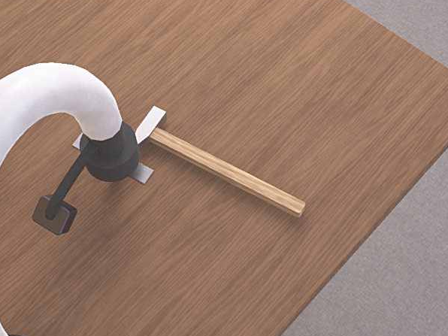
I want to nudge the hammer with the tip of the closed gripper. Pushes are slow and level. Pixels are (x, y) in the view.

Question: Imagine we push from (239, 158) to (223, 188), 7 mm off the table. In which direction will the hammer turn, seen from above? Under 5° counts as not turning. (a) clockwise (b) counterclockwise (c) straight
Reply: a
